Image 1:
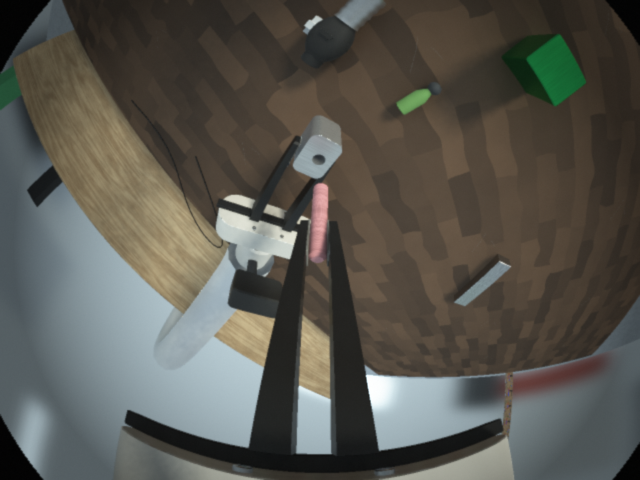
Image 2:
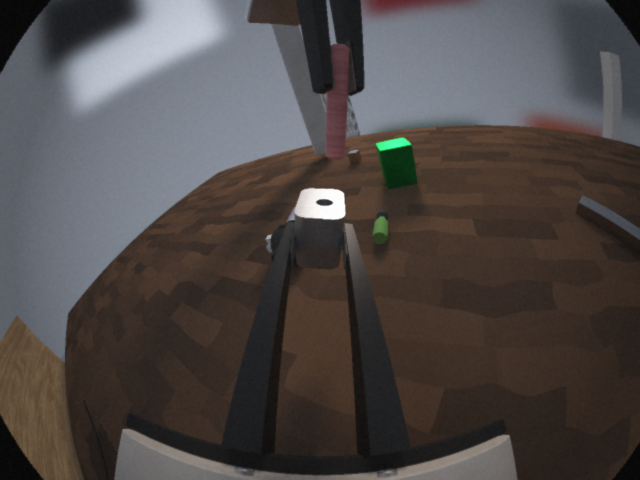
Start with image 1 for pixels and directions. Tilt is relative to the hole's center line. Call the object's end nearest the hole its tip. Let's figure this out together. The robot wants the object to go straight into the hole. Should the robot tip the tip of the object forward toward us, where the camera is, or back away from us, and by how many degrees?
Forward toward us, 2 degrees.

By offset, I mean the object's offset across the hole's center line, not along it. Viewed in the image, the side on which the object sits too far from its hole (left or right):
Right

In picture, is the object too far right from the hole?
Yes

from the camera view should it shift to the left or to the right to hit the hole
to the left

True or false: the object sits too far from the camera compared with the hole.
True
